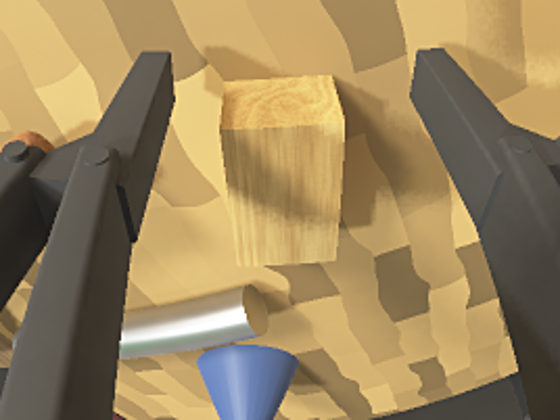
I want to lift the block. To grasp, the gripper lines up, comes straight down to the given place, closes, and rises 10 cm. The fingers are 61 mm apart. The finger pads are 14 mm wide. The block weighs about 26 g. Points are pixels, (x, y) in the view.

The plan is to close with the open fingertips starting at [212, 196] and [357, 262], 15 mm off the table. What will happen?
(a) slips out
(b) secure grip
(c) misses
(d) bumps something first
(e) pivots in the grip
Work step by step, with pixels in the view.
Way in: clear.
The fingers overlap it by 9 mm from their tips.
They meet a corner or a slope.
That's too steep for friction to hold.
Answer: a
